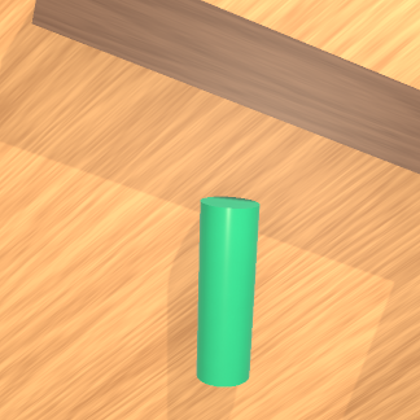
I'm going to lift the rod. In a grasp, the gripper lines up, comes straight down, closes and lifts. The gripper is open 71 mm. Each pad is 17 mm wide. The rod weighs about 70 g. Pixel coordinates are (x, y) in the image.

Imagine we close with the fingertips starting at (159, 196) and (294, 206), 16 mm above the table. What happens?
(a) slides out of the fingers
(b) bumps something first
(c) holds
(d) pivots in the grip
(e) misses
c
